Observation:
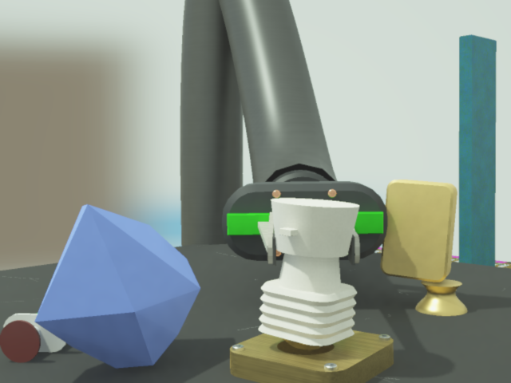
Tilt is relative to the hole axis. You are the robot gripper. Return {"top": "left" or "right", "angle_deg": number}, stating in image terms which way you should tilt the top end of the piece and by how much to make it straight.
{"top": "left", "angle_deg": 4}
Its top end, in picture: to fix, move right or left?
left
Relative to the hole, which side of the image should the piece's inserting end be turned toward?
Right
